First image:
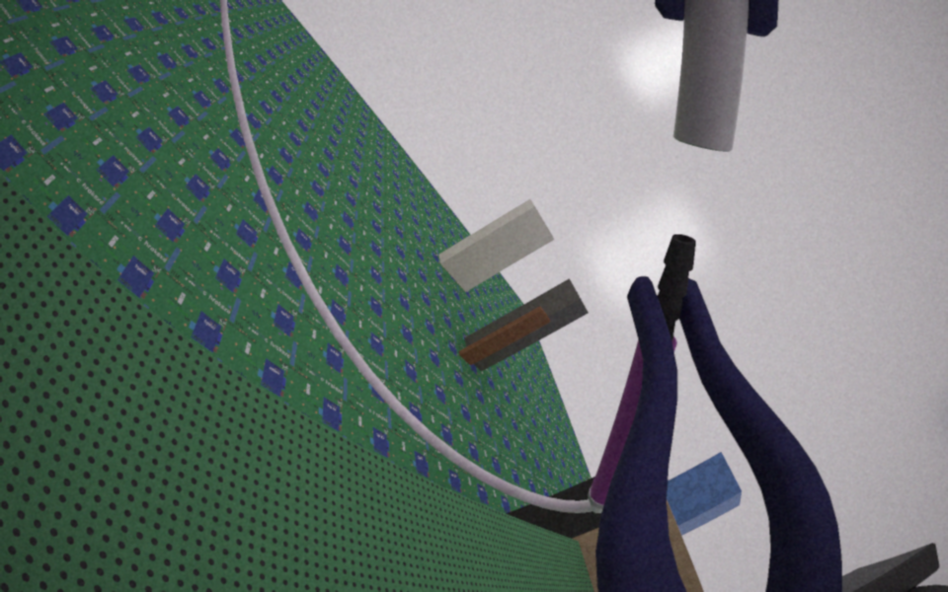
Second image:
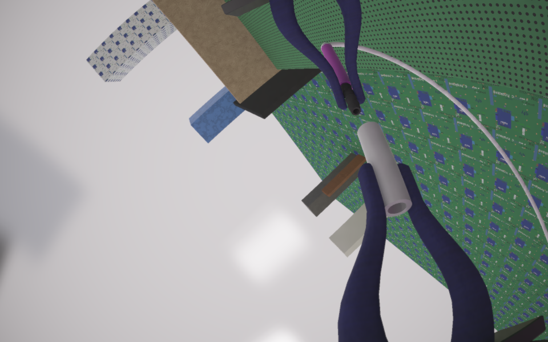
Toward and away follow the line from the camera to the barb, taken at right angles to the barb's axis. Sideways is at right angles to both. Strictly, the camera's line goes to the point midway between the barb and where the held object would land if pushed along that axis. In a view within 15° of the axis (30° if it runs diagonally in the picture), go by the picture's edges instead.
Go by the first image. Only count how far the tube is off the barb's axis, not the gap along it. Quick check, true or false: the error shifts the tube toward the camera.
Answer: True
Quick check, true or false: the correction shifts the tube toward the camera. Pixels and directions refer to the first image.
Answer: False
